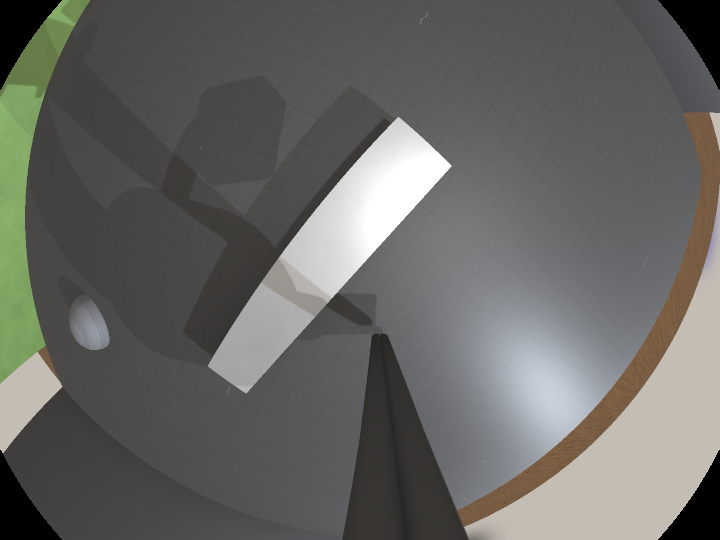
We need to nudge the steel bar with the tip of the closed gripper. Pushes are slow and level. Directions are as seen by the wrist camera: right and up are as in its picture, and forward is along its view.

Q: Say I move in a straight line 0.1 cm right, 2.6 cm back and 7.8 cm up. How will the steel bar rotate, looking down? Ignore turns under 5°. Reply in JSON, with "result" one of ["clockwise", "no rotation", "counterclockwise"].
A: {"result": "counterclockwise"}
